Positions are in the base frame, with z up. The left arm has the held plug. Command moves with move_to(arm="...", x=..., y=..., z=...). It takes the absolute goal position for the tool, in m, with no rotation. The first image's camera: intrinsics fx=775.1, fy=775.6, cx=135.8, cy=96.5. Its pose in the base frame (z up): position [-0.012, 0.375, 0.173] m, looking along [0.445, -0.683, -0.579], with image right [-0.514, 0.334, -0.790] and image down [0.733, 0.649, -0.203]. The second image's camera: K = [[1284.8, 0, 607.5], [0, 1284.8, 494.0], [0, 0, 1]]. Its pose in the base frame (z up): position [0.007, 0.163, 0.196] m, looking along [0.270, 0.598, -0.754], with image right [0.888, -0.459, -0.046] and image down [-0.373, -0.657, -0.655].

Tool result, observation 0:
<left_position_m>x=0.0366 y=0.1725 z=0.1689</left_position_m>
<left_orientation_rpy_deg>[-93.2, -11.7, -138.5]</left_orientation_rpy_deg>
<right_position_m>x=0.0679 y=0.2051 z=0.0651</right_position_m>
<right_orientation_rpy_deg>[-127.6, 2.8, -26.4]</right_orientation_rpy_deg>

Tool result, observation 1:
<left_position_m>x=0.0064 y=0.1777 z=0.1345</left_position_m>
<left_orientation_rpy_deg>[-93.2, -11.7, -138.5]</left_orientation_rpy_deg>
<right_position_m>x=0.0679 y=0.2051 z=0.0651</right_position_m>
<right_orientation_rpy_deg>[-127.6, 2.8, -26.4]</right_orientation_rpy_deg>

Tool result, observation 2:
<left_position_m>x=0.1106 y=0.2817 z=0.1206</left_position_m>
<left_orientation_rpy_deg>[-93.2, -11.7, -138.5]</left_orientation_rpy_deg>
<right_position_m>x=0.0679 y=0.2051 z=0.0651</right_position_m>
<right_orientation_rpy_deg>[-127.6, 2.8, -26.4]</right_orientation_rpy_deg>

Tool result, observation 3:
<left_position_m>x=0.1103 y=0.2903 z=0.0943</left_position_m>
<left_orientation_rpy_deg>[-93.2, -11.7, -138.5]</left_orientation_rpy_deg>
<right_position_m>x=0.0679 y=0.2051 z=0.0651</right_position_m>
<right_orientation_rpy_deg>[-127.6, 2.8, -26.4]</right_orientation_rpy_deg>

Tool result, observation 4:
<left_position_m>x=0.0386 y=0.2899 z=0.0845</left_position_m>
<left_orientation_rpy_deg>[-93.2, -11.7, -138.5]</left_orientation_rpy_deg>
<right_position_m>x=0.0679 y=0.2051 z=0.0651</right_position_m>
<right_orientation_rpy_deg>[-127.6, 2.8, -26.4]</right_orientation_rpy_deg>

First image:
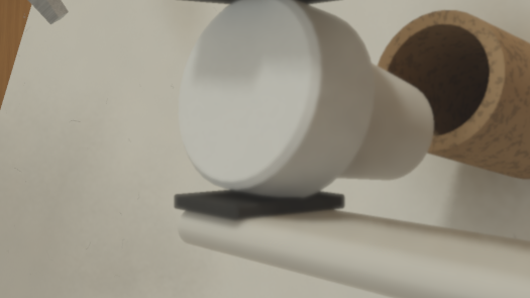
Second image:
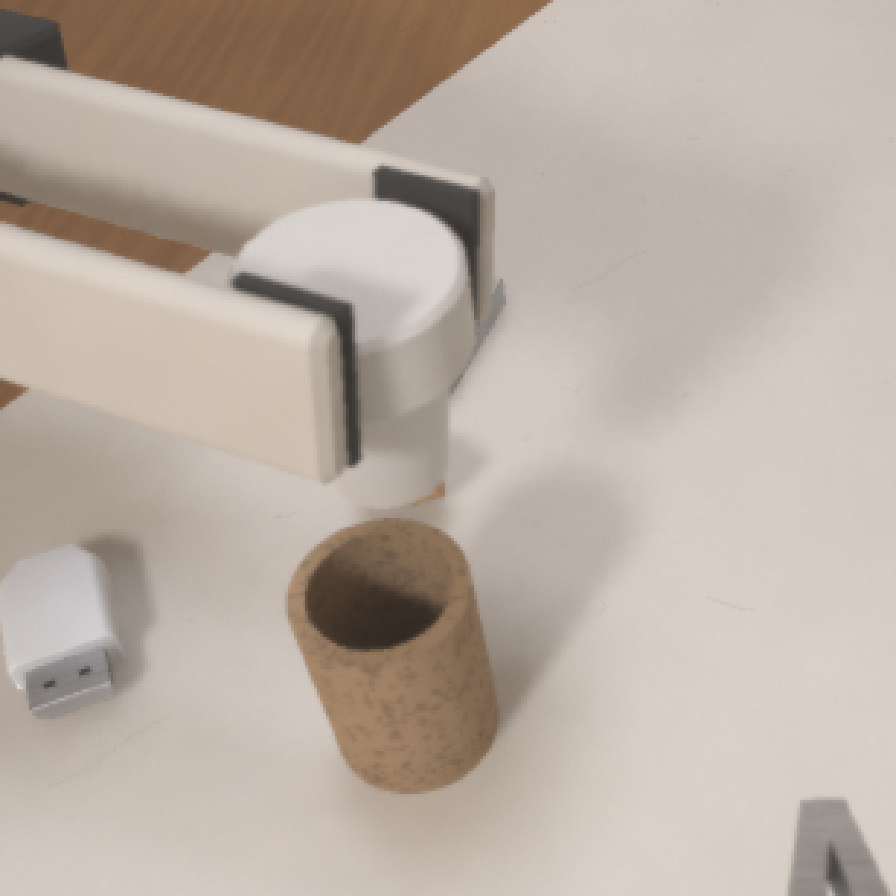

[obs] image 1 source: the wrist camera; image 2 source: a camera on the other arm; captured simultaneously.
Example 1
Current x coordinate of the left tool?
0.0386

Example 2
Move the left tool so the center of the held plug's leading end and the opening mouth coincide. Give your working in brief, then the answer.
Now at x=0.0386 y=0.2899 z=0.0845
Move by x=-0.0083 y=-0.0100 z=-0.0149
x: 0.0386 - 0.0083 = 0.0303
y: 0.2899 - 0.0100 = 0.2799
z: 0.0845 - 0.0149 = 0.0696
Answer: move_to(arm="left", x=0.0303, y=0.2799, z=0.0696)
